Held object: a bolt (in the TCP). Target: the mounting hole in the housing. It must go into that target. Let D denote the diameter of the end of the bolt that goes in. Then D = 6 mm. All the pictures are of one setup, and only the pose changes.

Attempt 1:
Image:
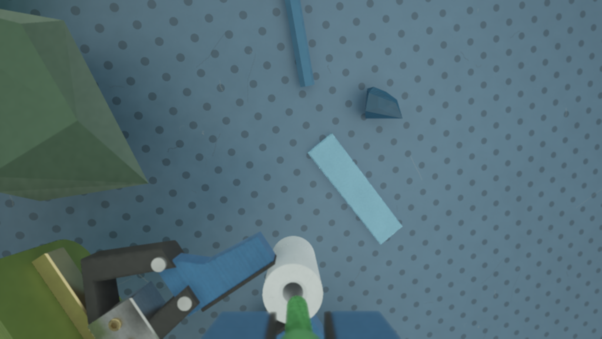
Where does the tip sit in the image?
x=297, y=306

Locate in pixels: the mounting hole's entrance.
x=292, y=293

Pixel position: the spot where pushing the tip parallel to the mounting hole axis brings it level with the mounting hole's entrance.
x=296, y=291

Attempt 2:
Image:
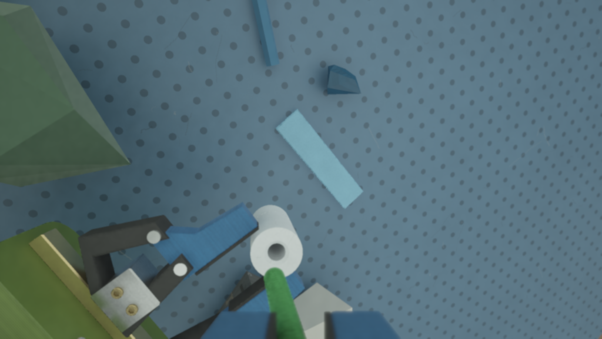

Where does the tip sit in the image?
x=274, y=276

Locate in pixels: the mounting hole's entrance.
x=276, y=253

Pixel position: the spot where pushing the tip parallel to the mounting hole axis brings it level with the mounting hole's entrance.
x=268, y=245

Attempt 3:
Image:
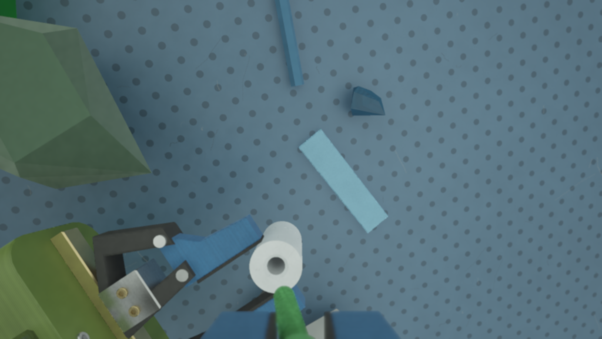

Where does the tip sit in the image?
x=283, y=295

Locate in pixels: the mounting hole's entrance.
x=275, y=266

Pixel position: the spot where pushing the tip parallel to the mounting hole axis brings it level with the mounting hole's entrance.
x=287, y=266
